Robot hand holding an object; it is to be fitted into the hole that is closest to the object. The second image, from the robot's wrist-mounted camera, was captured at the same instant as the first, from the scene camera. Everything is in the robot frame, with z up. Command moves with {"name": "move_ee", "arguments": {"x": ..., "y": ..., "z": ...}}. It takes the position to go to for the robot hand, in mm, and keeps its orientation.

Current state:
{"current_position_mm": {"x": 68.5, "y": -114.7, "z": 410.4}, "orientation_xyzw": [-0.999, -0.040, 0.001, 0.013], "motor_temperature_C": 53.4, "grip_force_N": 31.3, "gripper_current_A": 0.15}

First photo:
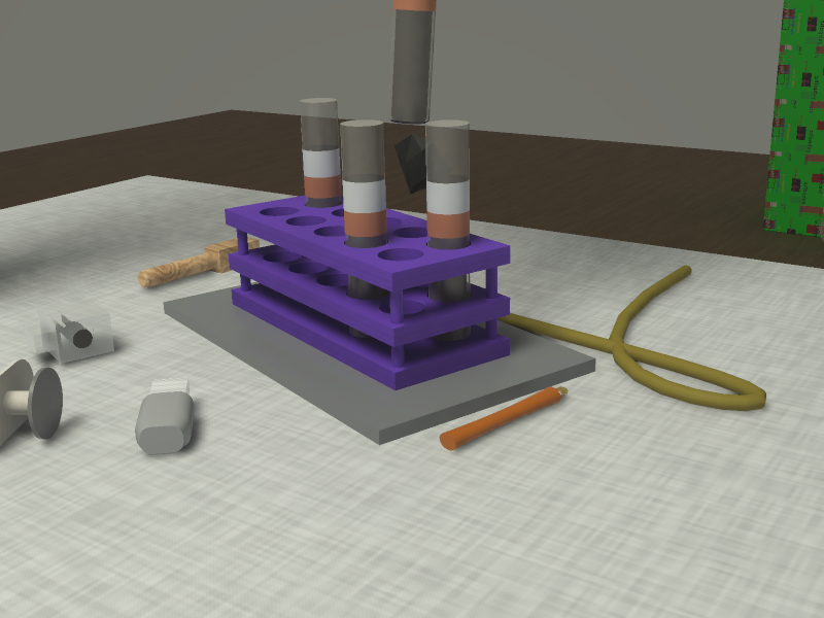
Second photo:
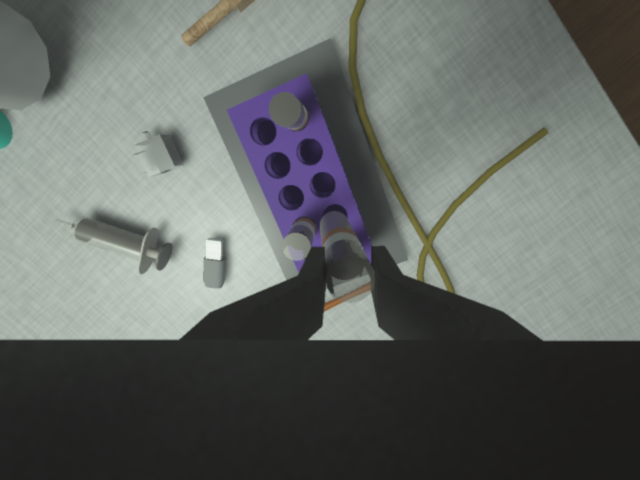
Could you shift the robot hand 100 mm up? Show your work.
Now at {"x": 68.5, "y": -114.7, "z": 410.4}
Move by {"x": 0.0, "y": 0.0, "z": 100.0}
x: 68.5 + 0.0 = 68.5
y: -114.7 + 0.0 = -114.7
z: 410.4 + 100.0 = 510.4
Answer: {"name": "move_ee", "arguments": {"x": 68.5, "y": -114.7, "z": 510.4}}
